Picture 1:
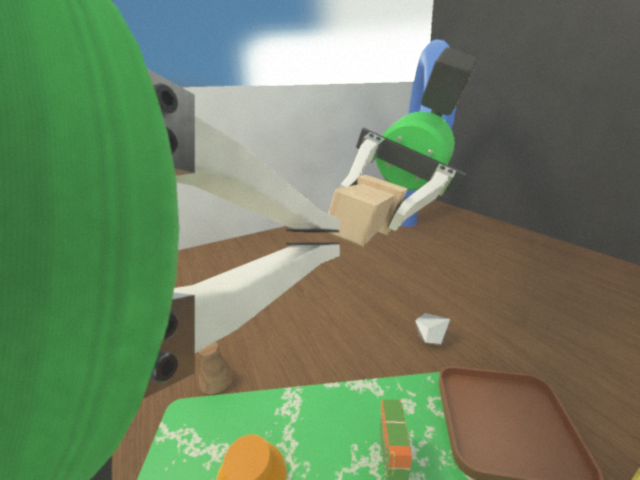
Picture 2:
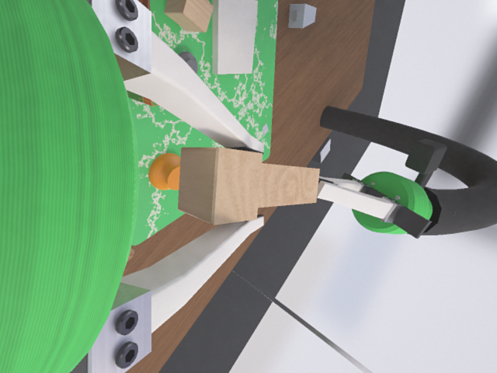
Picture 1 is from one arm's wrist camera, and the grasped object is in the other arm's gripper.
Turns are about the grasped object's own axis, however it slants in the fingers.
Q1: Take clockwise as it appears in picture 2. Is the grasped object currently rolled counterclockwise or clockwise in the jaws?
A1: clockwise

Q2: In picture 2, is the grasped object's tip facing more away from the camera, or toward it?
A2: away

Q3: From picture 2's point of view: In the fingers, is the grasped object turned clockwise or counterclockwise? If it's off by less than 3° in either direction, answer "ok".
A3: clockwise
